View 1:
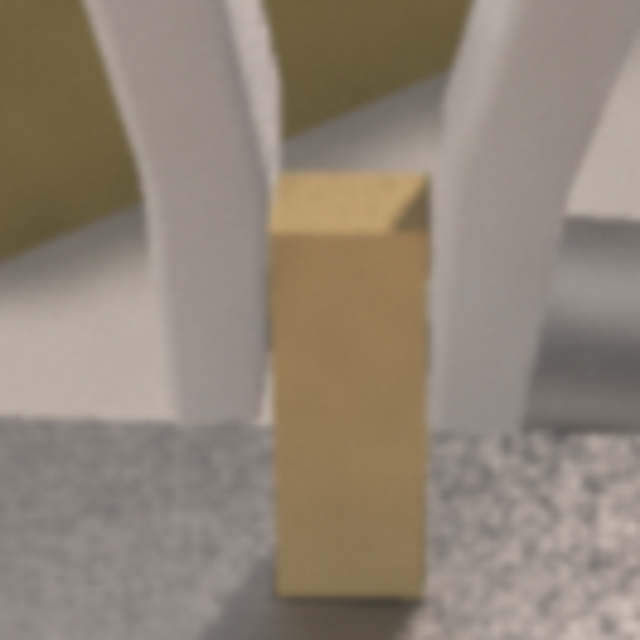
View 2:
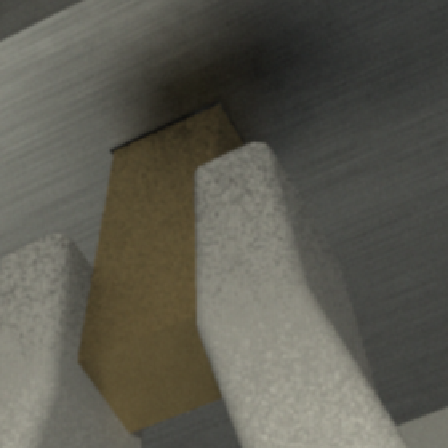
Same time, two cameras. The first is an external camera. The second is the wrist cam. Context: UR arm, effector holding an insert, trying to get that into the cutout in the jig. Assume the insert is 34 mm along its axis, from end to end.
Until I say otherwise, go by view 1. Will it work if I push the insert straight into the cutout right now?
Yes. It's lined up and straight, so guide it straight in.
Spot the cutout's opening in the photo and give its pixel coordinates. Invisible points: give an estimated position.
(350, 567)
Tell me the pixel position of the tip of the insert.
(352, 564)
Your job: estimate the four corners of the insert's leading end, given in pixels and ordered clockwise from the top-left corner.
(283, 532), (426, 534), (423, 597), (276, 594)
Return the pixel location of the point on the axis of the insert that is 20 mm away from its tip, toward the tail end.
(351, 356)
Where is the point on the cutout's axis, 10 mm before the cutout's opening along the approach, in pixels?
(352, 467)
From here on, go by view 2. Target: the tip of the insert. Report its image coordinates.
(187, 161)
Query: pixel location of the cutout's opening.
(185, 159)
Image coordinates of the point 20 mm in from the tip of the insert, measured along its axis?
(175, 279)
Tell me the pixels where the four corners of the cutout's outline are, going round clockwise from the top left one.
(109, 149), (219, 99), (262, 169), (153, 217)
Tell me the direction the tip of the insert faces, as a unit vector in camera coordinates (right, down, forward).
[0.07, -0.57, 0.82]
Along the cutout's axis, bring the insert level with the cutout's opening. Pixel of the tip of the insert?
(187, 159)
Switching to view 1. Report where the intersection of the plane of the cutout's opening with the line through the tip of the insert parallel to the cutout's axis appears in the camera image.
(352, 568)
